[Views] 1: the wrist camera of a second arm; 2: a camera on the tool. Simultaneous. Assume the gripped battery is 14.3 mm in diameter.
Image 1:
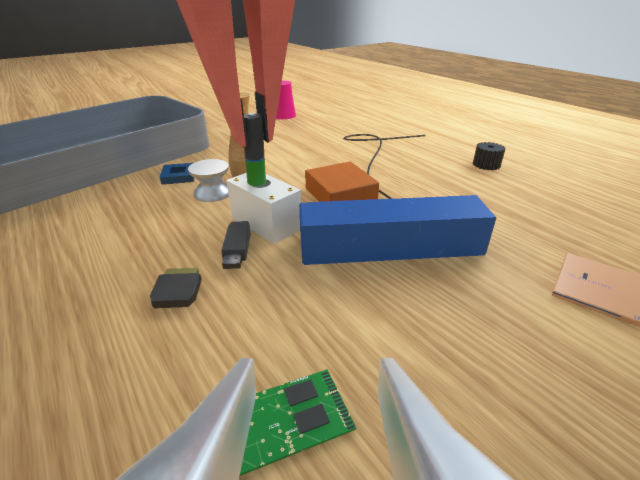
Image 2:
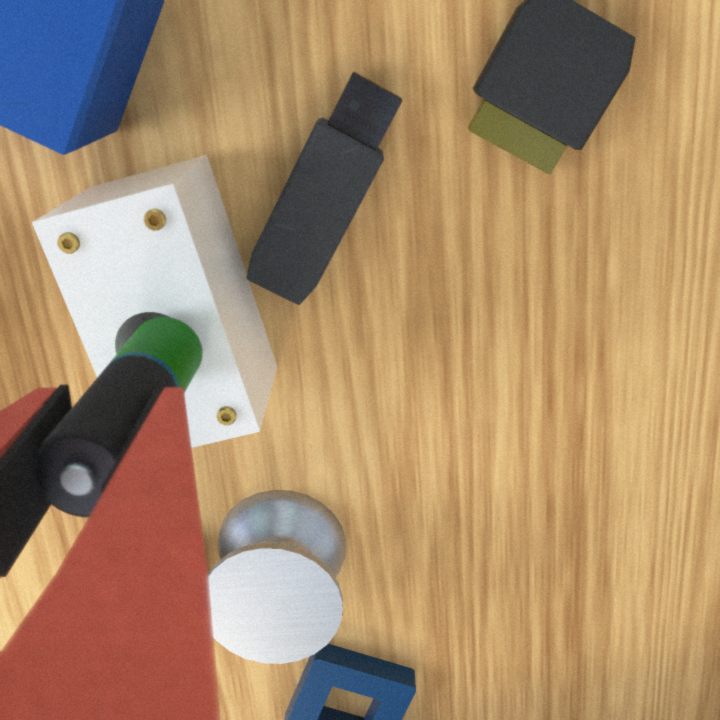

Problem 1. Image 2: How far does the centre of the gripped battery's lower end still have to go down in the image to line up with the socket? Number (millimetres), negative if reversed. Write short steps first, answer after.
Leading end at (167, 349), socket at (153, 348)
Gap along the axis ≈ 1.7 mm
Pushed straight in, it lands at (169, 346)
Its miss has a component of 2.0 px up in the image
Scale that way ≈ 4.61 px/mm
Offset = 2.0 / 4.61 = 0.4 mm
Final answer: 0.4
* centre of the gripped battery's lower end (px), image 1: (256, 182)
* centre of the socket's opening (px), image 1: (260, 183)
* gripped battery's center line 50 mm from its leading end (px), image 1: (251, 115)
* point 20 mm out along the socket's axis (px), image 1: (258, 158)
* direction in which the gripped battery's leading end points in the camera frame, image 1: [-0.02, 0.83, 0.55]
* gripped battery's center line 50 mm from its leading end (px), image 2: (79, 477)
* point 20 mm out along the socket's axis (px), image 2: (126, 389)
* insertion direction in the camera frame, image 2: [0.01, -0.38, 0.92]
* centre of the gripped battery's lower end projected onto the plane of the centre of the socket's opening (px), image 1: (256, 184)
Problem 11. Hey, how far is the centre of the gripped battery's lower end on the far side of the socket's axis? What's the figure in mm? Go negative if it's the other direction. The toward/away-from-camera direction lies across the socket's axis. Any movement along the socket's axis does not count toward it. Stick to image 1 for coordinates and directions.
-1.6
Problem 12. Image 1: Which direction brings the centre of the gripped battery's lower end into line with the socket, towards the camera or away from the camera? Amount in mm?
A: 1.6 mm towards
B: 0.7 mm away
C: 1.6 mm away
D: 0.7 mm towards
C
